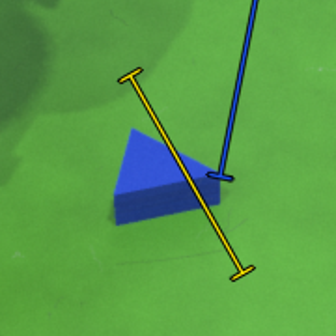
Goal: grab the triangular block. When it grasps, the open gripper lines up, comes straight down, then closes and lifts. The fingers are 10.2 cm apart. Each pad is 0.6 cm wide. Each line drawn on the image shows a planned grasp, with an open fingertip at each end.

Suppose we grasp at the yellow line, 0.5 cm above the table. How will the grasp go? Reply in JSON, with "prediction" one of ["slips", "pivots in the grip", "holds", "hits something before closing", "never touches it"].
{"prediction": "holds"}
